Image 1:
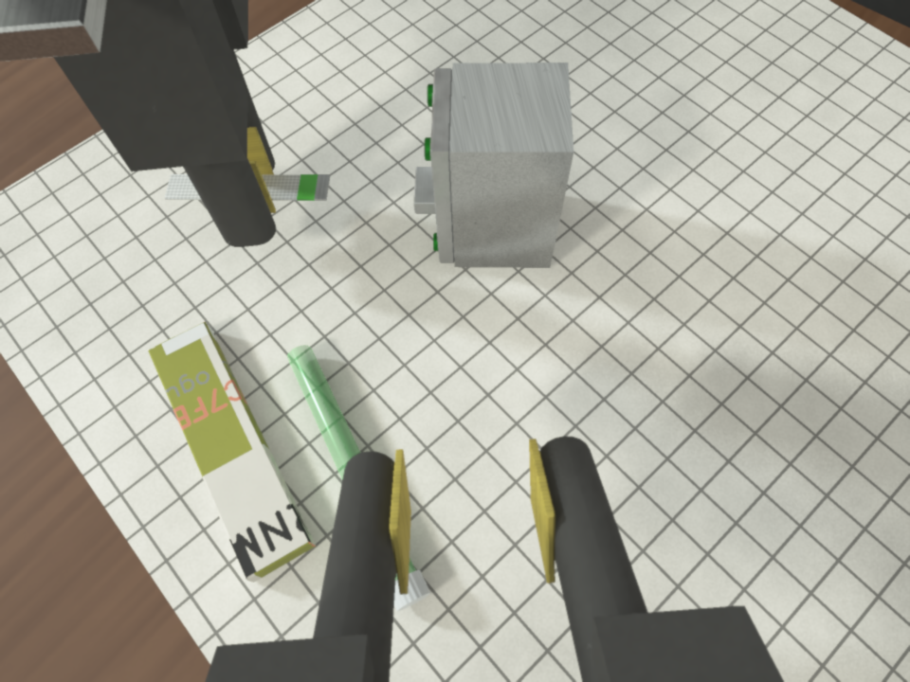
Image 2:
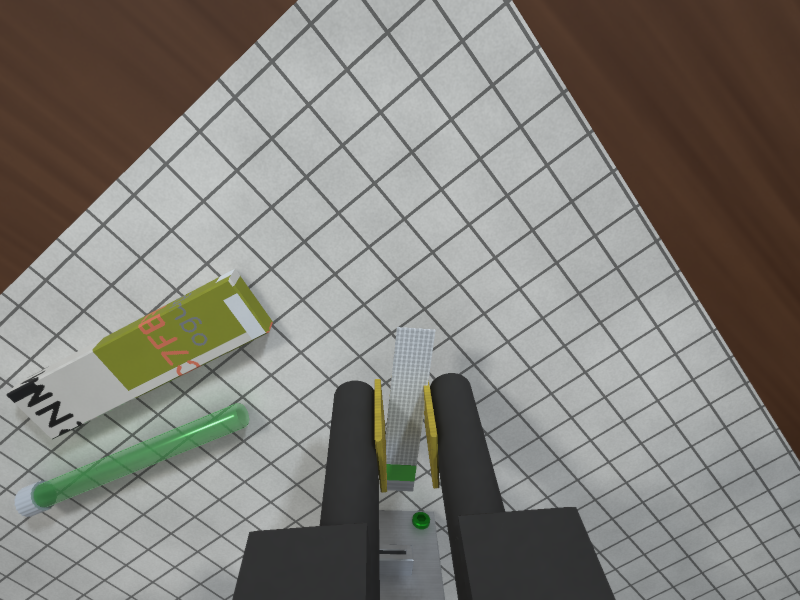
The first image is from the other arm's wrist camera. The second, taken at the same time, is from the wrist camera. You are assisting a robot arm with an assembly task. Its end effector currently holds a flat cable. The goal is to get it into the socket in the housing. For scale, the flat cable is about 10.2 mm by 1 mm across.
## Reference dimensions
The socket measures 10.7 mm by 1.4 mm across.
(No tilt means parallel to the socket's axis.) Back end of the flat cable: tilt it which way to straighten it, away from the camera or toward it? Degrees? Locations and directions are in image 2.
Toward the camera, 2°

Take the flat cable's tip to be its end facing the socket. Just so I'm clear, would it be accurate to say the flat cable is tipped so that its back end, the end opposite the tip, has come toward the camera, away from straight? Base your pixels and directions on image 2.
No

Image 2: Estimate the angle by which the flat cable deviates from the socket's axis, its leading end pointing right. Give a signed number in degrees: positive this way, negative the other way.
-1

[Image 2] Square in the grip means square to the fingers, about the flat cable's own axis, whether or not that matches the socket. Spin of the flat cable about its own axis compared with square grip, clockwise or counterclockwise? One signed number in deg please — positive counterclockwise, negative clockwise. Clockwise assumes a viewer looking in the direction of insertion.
0

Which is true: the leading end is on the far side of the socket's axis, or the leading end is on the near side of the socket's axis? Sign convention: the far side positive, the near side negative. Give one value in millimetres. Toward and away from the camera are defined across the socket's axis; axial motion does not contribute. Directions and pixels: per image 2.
-2

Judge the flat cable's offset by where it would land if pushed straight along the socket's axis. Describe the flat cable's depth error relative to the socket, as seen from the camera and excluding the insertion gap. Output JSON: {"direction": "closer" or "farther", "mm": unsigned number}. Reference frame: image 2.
{"direction": "closer", "mm": 2}

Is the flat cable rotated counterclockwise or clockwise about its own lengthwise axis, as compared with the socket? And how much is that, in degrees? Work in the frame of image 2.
0°
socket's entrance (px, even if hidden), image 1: (415, 190)
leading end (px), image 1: (328, 187)
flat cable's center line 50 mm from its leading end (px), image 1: (183, 187)
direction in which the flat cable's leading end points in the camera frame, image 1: [1.00, 0.02, -0.06]
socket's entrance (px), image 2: (390, 551)
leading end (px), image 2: (396, 489)
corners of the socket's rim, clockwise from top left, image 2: (374, 549), (406, 550), (406, 553), (374, 553)
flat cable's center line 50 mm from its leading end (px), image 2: (413, 347)
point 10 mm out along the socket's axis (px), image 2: (392, 530)
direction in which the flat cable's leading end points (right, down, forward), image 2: [-0.09, 0.91, 0.40]
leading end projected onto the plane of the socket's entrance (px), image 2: (389, 555)
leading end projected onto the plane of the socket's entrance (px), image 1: (414, 187)
